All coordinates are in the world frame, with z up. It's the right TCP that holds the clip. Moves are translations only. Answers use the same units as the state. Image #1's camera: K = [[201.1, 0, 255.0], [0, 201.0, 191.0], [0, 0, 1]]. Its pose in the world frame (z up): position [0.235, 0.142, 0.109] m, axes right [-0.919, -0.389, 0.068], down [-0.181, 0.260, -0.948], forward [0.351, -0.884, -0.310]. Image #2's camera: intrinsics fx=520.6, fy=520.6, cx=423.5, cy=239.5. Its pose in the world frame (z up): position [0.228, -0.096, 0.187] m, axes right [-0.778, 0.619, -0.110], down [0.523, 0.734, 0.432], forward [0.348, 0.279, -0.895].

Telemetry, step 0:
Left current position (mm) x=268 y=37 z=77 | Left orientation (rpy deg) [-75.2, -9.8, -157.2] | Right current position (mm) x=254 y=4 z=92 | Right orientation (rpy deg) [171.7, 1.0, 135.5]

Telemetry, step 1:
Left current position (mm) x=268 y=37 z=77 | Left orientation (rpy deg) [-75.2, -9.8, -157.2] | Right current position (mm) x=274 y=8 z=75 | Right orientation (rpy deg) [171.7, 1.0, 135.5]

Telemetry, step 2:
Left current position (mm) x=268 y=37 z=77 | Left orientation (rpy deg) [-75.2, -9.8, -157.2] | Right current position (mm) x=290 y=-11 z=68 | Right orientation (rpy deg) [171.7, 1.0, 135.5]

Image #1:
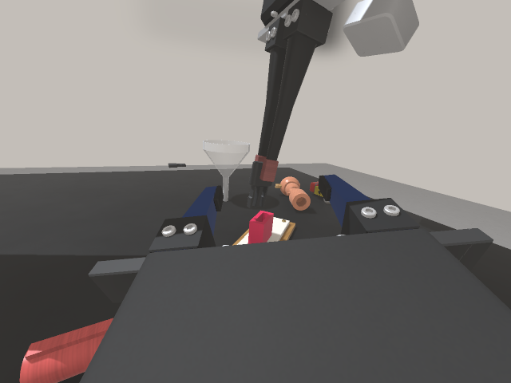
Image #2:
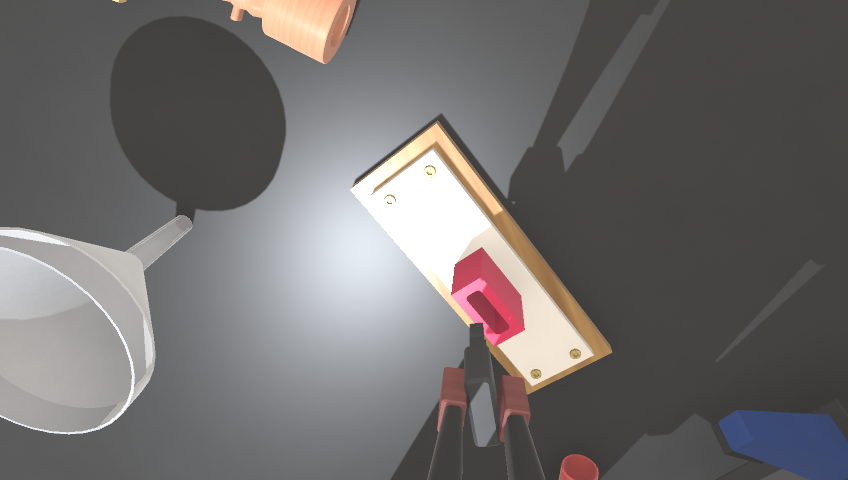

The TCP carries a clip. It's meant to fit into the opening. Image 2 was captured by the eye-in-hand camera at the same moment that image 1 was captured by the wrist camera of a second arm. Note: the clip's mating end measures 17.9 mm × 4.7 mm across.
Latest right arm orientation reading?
[171.7, 1.0, 135.5]
